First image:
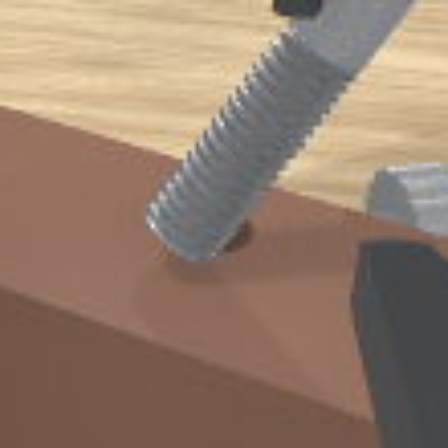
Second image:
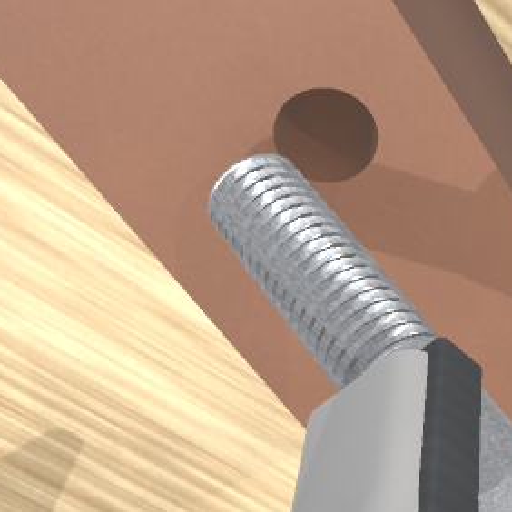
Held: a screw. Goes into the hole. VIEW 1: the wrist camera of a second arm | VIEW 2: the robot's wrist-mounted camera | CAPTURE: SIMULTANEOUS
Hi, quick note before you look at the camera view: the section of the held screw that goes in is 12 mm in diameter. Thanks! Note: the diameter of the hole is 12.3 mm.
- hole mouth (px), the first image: [211, 229]
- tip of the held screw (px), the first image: [178, 236]
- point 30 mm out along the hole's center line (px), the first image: [218, 41]
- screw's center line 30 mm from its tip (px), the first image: [307, 67]
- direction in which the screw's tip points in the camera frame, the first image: [-0.54, 0.77, 0.33]
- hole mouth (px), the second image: [325, 136]
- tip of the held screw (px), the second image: [252, 193]
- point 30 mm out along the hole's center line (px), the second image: [310, 269]
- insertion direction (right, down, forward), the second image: [-0.08, -0.58, 0.81]
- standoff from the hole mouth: 4.4 mm
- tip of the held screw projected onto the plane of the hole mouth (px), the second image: [255, 175]
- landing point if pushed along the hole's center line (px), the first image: [177, 263]
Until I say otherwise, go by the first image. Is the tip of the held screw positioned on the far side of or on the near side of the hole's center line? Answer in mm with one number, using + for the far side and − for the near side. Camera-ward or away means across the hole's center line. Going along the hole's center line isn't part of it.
-9.0
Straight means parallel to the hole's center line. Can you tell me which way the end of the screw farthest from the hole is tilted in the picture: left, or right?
Right
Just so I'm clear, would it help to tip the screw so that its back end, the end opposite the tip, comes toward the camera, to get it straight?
Yes
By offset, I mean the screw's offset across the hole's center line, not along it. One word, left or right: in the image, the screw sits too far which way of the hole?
left
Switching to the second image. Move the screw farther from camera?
No
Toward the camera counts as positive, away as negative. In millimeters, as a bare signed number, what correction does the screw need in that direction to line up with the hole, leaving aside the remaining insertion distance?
6.9
